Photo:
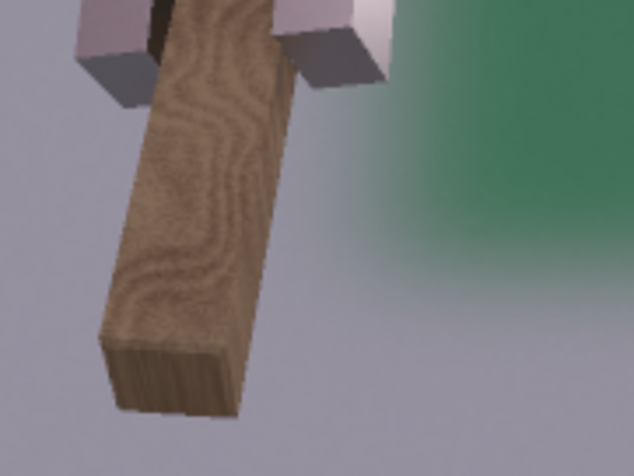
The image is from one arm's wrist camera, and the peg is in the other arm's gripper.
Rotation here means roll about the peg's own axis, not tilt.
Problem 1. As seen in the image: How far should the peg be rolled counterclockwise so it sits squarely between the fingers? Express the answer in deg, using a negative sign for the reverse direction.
13.9
